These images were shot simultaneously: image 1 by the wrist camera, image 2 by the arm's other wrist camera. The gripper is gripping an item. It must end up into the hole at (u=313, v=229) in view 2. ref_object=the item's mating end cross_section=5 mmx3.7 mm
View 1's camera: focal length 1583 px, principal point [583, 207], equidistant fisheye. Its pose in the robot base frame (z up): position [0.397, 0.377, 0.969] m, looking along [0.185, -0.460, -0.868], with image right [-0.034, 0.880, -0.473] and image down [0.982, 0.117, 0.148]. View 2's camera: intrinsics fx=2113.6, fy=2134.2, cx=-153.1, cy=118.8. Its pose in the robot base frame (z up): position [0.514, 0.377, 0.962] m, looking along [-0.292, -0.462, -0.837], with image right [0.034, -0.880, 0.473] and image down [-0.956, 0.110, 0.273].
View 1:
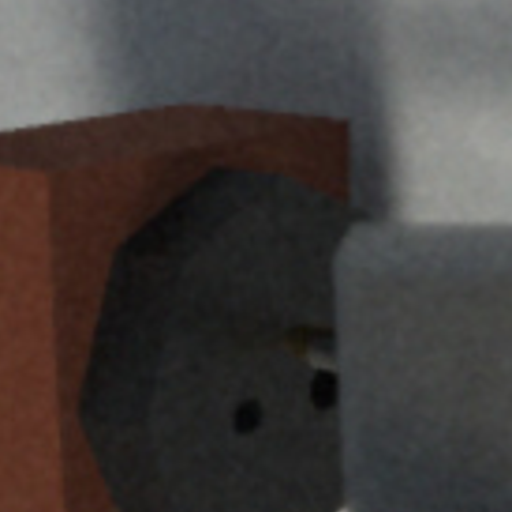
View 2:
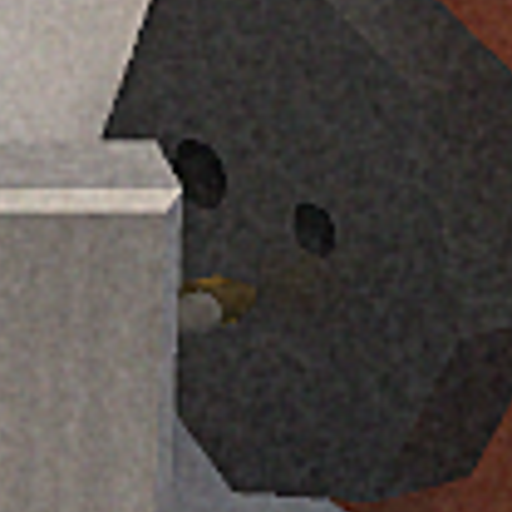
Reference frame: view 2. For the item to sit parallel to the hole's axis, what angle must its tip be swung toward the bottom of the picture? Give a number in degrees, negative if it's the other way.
0
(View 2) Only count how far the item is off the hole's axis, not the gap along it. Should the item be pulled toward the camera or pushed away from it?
pulled
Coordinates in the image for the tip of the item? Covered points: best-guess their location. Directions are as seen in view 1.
[287, 337]
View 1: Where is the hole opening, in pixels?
[248, 416]
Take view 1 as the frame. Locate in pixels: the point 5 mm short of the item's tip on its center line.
[321, 344]
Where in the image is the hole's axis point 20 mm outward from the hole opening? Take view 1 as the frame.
[389, 450]
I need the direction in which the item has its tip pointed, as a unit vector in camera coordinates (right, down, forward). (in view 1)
[-0.87, -0.11, 0.47]
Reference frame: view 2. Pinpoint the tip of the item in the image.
[247, 295]
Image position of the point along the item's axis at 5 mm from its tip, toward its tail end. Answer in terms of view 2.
[201, 304]
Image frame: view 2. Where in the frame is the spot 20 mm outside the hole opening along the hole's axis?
[115, 265]
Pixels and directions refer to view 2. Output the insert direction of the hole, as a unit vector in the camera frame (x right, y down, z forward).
[0.88, -0.11, 0.46]
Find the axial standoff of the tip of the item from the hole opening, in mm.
0.7 mm
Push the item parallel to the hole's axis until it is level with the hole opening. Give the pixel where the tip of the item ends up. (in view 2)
[253, 293]
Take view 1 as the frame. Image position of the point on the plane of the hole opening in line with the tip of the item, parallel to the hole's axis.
[283, 336]
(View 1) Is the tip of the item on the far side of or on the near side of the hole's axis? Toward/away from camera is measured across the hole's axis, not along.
Far side
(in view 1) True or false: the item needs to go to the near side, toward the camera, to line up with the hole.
True
